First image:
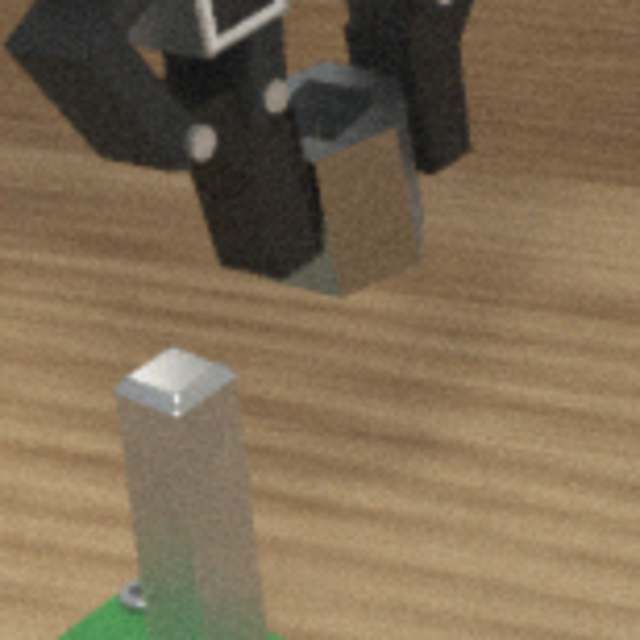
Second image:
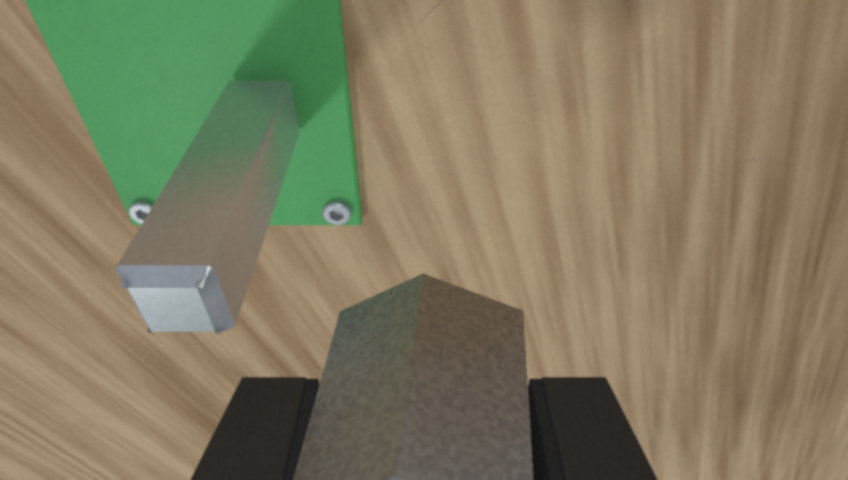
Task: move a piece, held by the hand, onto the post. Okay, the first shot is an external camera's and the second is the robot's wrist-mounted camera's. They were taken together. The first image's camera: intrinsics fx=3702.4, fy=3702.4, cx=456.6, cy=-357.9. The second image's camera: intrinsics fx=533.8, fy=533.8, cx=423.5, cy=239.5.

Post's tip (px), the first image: (173,370)
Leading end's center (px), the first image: (345,247)
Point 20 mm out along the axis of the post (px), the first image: (157,246)
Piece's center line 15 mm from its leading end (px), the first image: (329,161)
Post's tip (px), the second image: (173,310)
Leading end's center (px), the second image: (434,342)
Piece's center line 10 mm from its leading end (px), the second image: (428,411)
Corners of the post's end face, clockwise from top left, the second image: (118,283), (201,283), (222,335), (147,335)
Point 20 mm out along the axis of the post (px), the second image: (105,458)
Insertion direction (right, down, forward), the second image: [0.00, -0.67, 0.74]
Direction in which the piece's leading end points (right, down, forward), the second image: [0.09, -0.66, 0.74]
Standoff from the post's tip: 3.0 mm
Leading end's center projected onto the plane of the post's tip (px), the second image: (434,324)
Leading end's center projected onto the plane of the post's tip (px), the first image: (347,264)

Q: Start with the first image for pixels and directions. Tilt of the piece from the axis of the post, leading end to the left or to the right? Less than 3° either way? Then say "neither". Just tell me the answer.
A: Right

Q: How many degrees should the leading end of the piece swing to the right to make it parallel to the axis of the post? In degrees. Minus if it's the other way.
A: -4

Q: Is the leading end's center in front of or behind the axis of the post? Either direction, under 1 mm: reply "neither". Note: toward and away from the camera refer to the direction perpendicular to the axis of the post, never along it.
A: Behind

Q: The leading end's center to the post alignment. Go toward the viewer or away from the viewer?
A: Toward

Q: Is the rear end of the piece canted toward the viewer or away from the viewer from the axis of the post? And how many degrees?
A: 4° toward

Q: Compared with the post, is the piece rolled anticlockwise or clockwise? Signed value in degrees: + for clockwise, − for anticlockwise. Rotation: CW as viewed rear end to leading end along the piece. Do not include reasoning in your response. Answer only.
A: -7

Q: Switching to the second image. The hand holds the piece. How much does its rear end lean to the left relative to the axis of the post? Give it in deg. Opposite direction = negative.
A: 5

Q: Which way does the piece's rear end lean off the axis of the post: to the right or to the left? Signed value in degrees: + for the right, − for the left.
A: -5
